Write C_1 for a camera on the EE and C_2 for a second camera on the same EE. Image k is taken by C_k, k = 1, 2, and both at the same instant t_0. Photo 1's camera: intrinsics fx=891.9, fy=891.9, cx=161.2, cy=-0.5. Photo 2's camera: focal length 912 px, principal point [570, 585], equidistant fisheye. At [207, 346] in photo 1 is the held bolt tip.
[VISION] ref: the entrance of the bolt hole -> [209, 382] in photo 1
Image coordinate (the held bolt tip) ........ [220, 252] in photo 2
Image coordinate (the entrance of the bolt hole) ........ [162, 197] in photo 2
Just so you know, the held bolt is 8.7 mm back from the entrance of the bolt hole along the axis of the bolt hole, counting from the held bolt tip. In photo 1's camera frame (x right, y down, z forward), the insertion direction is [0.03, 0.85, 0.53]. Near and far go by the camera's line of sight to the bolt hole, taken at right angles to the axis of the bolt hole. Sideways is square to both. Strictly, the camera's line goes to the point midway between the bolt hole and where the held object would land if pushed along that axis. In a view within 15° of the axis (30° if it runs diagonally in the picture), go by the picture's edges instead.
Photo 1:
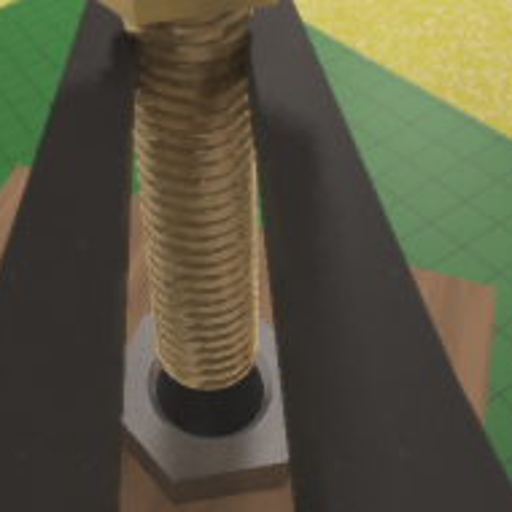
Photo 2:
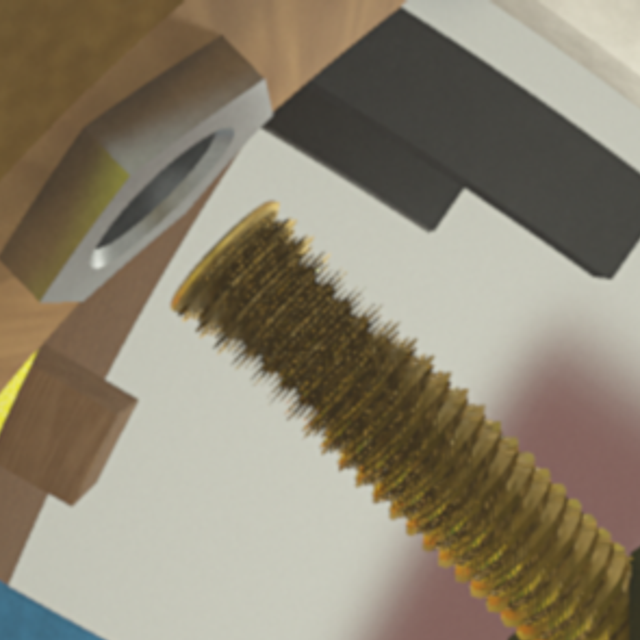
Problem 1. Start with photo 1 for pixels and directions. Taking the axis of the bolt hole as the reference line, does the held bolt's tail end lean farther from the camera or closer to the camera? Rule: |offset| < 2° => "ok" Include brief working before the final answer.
Leading end at [207, 346]
50 mm back along its center line: [192, 93]
If it were straight, that would be at [206, 91]
The difference has a component of 2.4 px closer to the camera
At about 4.94 px/mm, that's 2.4 / 4.94 = 0.5 mm
Its tail end leans asin(0.5 / 50) = 1° that way, so its leading end points farther from the camera
So: ok
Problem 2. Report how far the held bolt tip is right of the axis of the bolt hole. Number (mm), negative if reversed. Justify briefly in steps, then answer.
Leading end at [207, 346], bolt hole at [209, 382]
Gap along the axis ≈ 8.7 mm
Pushed straight in, it lands at [207, 381]
Its miss has a component of 2.3 px left
Scale that way ≈ 6.25 px/mm
Offset = 2.3 / 6.25 = 0.4 mm
So: -0.4
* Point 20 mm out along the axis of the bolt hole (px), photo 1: [209, 298]
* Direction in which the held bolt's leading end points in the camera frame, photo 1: [0.07, 0.84, 0.54]
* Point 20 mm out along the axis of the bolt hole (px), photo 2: [292, 331]
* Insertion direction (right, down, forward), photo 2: [-0.64, -0.66, -0.40]
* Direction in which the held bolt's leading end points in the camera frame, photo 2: [-0.66, -0.64, -0.38]
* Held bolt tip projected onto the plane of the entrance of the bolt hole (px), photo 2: [165, 195]
